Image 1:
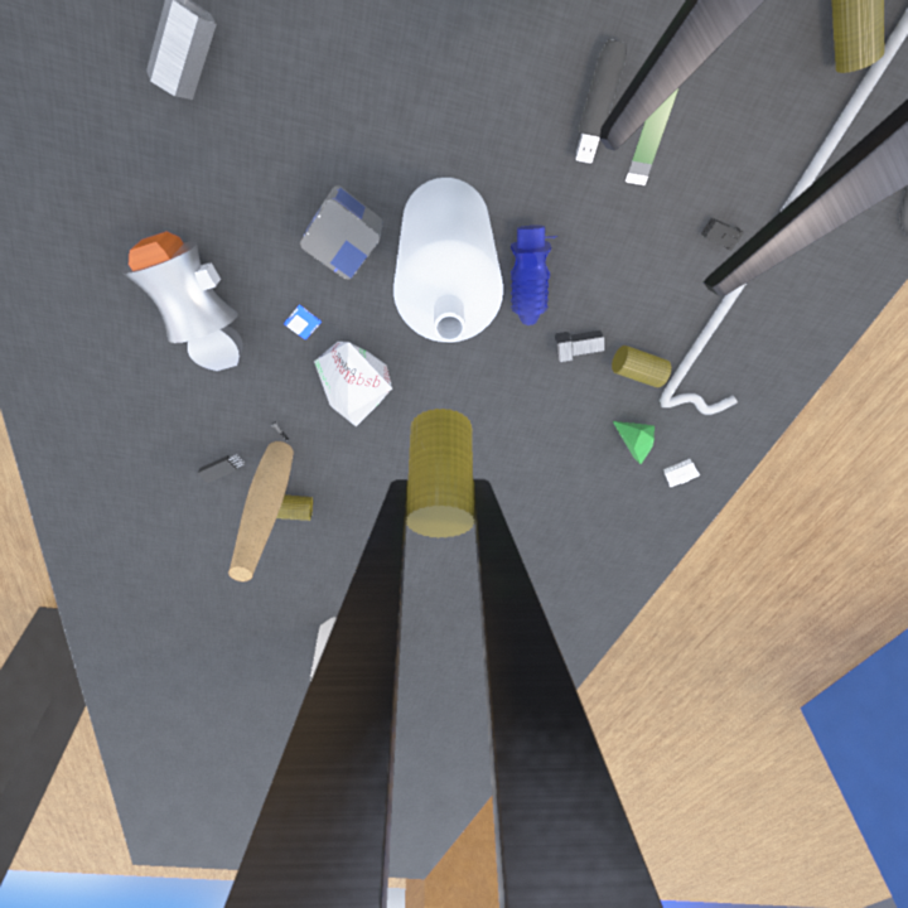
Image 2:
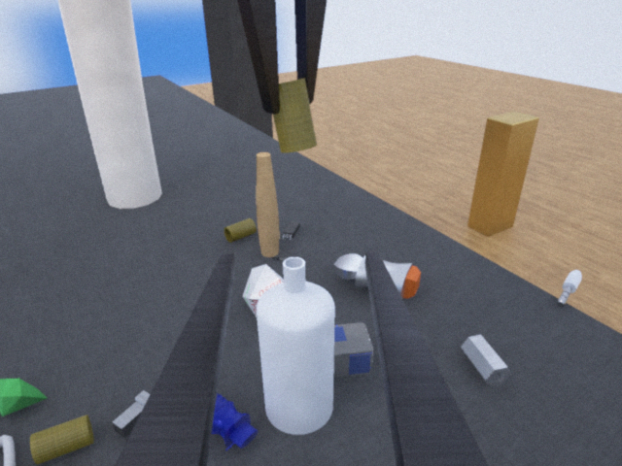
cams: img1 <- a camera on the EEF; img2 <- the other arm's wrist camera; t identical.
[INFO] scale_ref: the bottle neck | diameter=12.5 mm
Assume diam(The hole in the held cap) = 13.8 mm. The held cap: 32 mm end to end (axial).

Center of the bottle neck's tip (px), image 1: [449, 327]
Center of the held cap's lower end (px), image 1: [441, 427]
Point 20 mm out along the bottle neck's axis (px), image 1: [450, 354]
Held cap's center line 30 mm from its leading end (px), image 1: [440, 517]
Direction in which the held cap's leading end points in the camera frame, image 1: [0.00, -0.82, 0.57]
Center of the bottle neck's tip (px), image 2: [293, 262]
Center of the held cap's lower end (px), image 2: [299, 148]
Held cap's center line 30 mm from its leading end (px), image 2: [286, 85]
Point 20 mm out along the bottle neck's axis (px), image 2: [292, 232]
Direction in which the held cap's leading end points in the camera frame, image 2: [0.19, 0.93, 0.32]
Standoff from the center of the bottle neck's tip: 67.2 mm
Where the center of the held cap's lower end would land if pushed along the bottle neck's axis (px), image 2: [302, 262]
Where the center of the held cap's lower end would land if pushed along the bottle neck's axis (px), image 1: [440, 321]
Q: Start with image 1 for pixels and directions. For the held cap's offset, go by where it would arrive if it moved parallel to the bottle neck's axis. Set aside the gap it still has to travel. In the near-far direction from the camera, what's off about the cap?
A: It's too near the camera.
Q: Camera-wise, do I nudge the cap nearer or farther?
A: farther
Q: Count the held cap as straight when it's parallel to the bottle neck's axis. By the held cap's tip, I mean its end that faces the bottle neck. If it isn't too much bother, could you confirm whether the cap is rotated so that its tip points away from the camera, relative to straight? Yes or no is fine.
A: No
